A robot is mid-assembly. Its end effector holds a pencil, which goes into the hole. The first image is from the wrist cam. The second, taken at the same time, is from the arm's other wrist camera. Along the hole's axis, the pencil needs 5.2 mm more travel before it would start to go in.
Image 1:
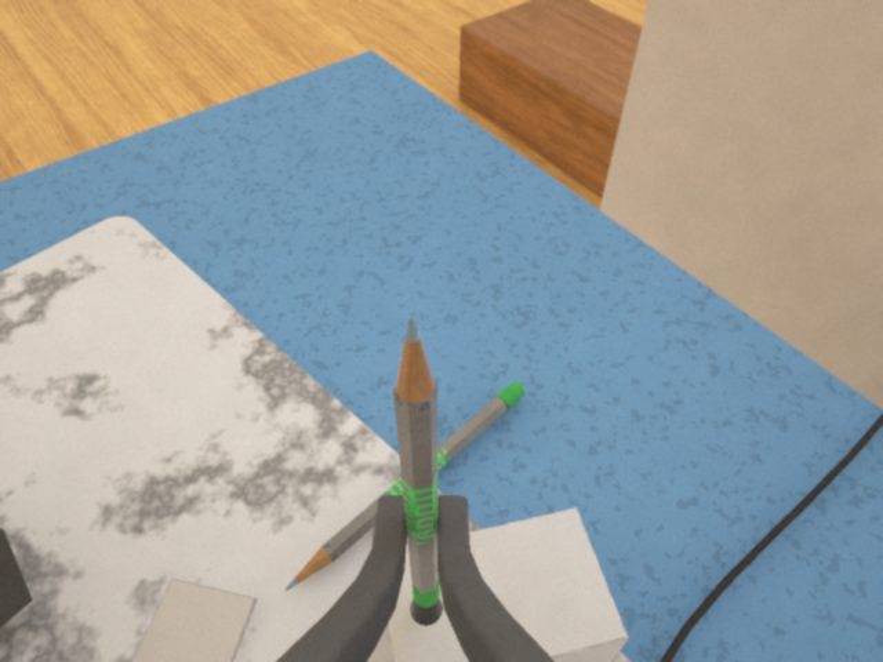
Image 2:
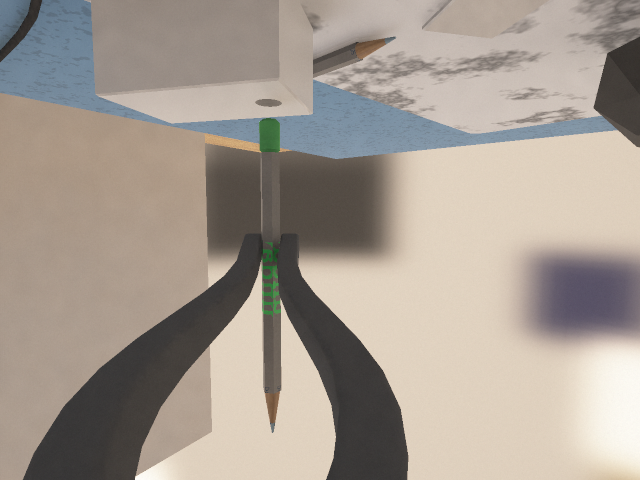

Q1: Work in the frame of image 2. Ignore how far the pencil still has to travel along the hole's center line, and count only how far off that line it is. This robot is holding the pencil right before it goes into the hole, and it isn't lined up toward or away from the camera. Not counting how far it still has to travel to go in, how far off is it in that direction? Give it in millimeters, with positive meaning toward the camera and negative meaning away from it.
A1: -1.9 mm
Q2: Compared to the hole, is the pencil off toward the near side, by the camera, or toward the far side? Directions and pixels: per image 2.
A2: Toward the far side, 1.9 mm.
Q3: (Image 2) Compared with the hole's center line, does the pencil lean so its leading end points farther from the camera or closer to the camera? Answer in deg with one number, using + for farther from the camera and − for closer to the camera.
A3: 0
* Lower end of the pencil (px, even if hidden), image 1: [426, 594]
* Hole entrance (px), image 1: [426, 608]
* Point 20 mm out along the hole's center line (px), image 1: [424, 582]
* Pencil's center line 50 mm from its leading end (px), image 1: [421, 515]
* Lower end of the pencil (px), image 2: [269, 120]
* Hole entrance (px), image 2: [268, 103]
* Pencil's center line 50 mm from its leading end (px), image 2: [270, 263]
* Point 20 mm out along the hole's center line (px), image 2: [269, 162]
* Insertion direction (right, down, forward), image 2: [0.00, -1.00, -0.08]
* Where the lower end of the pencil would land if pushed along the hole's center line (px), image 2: [269, 104]
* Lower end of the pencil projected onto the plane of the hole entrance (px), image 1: [426, 601]
